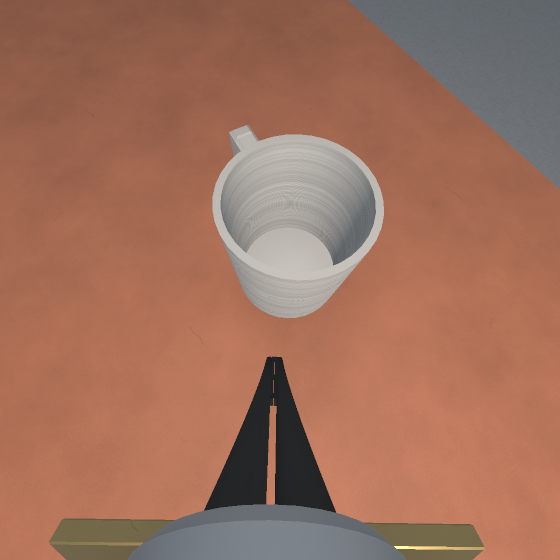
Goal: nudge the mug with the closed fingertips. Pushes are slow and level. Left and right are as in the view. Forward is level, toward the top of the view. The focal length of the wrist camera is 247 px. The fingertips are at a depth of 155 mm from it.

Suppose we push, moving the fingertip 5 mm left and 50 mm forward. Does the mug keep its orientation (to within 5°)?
No

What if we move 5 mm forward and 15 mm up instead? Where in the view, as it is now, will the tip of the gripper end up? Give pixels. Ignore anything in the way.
(274, 350)

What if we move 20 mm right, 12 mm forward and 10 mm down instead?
(304, 341)

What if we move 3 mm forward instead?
(274, 354)
